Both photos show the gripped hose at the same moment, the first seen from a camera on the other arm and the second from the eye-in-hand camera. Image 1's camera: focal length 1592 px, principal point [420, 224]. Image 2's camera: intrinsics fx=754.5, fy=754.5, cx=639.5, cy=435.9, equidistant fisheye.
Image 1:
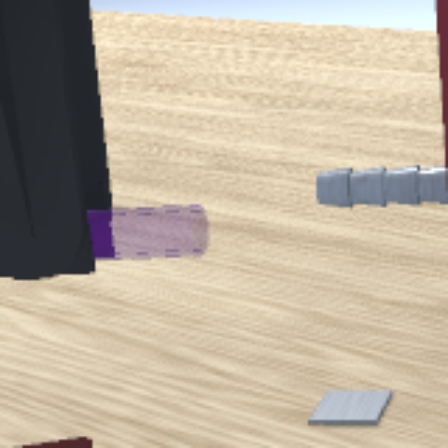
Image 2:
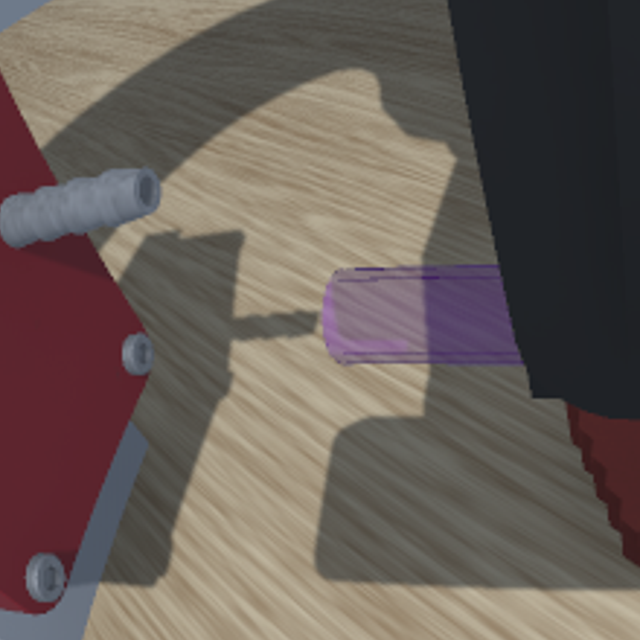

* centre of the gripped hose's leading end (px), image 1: [201, 230]
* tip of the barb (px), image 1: [319, 188]
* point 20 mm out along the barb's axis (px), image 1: [209, 191]
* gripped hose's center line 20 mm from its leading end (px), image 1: [100, 235]
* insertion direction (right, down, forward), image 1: [0.99, -0.03, -0.15]
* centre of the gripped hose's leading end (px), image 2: [340, 316]
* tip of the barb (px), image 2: [147, 191]
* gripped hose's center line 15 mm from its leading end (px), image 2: [481, 314]
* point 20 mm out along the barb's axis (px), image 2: [292, 166]
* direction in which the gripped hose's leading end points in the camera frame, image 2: [-1.00, -0.02, 0.01]
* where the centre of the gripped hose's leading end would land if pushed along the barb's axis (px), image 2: [140, 333]
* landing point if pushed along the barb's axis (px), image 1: [338, 226]
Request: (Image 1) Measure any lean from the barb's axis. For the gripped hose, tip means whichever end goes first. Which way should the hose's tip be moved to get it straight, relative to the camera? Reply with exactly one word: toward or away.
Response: away
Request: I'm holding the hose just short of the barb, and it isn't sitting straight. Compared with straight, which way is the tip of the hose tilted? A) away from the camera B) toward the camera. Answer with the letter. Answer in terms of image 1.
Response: B
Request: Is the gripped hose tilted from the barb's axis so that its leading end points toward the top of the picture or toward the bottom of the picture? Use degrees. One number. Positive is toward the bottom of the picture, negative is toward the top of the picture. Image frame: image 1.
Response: -1
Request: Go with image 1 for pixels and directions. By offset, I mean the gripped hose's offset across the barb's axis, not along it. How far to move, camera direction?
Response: 15 mm toward the camera.
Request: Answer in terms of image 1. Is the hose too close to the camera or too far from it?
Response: Too far
